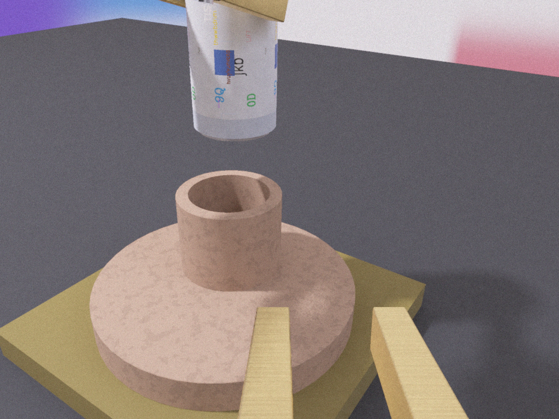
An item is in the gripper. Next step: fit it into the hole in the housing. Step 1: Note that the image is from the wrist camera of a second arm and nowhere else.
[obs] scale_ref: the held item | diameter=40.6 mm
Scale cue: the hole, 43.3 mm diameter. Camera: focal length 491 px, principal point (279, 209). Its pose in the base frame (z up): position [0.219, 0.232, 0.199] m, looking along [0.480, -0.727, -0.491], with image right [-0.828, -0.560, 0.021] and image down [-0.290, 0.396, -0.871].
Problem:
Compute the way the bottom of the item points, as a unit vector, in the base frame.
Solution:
[0.00, 0.00, -1.00]
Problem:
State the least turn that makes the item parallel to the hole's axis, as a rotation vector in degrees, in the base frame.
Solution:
[0, 0, 0]
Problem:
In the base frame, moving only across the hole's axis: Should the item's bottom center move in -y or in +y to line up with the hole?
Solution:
+y
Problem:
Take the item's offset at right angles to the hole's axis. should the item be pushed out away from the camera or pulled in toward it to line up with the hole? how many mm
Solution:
pulled in toward the camera, 2 mm
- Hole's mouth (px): (229, 192)
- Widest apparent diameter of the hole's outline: 82 px
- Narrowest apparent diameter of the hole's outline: 38 px
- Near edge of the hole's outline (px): (229, 212)
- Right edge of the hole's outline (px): (269, 191)
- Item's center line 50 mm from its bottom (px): (232, 21)
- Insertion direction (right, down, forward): [-0.02, 0.87, 0.49]
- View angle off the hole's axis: 62.6°
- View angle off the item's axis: 70.0°
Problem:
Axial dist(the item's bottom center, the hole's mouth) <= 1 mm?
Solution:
No
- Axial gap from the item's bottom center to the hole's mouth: 35 mm
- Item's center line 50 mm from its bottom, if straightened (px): (232, 21)
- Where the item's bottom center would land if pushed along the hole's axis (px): (236, 190)
